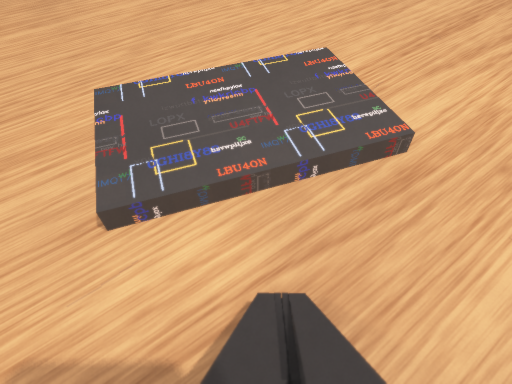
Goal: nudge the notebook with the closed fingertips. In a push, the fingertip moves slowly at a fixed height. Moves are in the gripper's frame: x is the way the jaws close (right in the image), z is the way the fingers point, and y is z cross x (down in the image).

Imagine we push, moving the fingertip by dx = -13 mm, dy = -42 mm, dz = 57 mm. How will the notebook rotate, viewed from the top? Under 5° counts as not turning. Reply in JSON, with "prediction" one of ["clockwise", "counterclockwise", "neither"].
{"prediction": "neither"}

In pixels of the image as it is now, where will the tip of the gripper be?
[246, 154]

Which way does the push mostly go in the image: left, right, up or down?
up

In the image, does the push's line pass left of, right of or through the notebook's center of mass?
Through it
